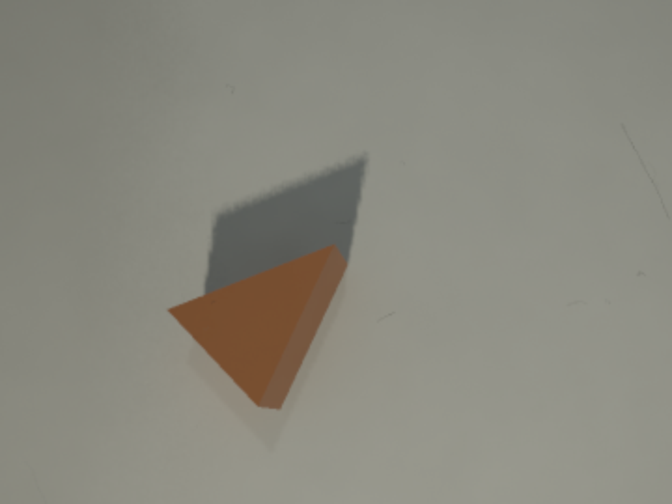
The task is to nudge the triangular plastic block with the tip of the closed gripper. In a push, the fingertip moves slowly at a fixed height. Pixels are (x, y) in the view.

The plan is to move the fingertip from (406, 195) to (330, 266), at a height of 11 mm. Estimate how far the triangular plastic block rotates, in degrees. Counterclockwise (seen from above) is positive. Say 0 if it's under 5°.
0
